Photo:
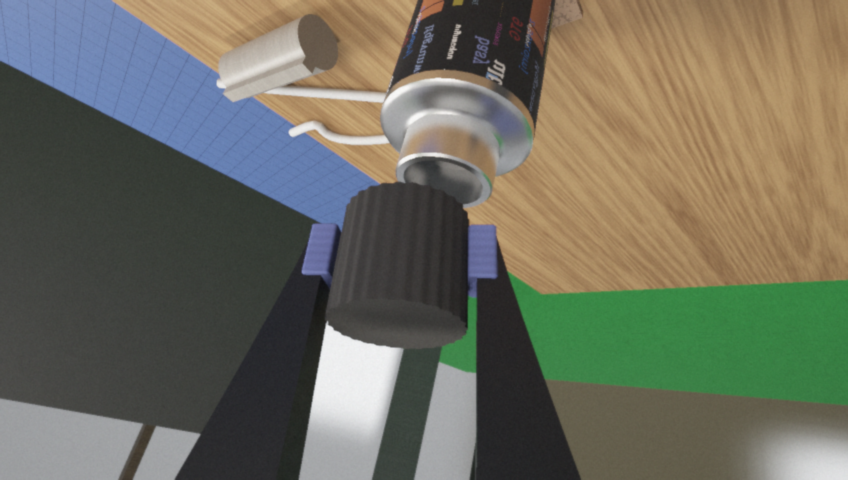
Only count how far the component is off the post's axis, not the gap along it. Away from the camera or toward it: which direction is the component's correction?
Toward the camera.
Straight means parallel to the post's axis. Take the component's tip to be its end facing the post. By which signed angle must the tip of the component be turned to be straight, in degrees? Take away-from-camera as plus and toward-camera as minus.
-9°
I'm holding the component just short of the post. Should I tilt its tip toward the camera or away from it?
Toward the camera.
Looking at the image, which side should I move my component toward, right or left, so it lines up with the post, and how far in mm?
Right, 7.1 mm
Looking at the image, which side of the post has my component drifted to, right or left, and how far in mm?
Left, 7.1 mm
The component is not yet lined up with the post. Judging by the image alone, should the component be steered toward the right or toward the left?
Toward the right
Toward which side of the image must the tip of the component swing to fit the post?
Right
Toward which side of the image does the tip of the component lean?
Left
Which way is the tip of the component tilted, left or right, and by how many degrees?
Left, 8 degrees
